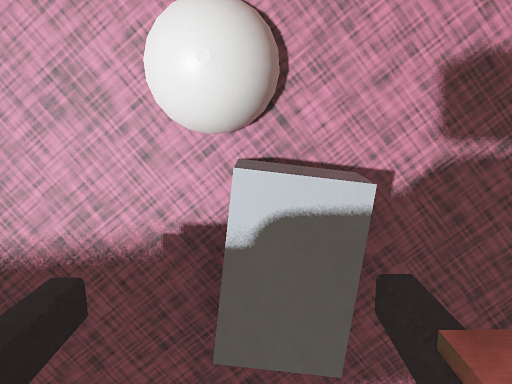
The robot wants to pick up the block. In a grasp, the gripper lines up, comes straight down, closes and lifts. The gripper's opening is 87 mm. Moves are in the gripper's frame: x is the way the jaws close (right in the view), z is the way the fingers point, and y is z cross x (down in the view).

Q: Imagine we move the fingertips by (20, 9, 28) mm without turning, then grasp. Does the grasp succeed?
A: Yes

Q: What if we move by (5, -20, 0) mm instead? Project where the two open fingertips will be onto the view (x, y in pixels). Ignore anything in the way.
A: (95, 234) and (395, 230)

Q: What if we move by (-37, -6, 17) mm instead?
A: (0, 259) and (252, 256)

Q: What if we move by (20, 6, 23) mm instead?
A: (172, 284) and (411, 281)

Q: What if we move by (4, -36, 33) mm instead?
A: (129, 167) and (363, 163)
